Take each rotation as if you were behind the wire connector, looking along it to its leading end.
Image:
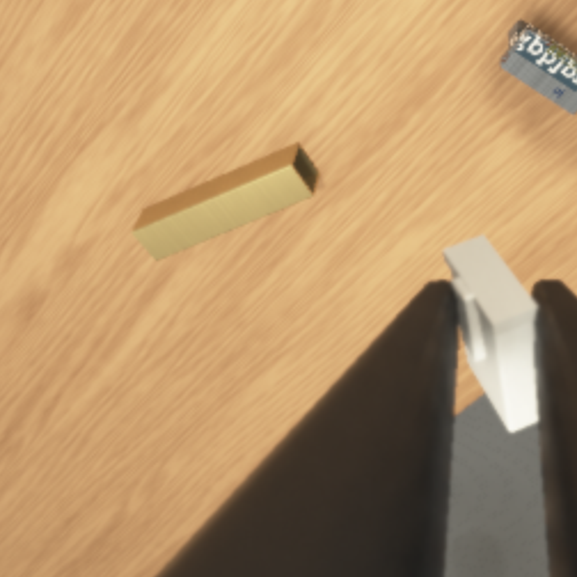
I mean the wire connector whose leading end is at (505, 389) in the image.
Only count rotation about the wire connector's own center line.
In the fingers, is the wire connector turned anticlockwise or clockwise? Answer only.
Anticlockwise
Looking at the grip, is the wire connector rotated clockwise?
No
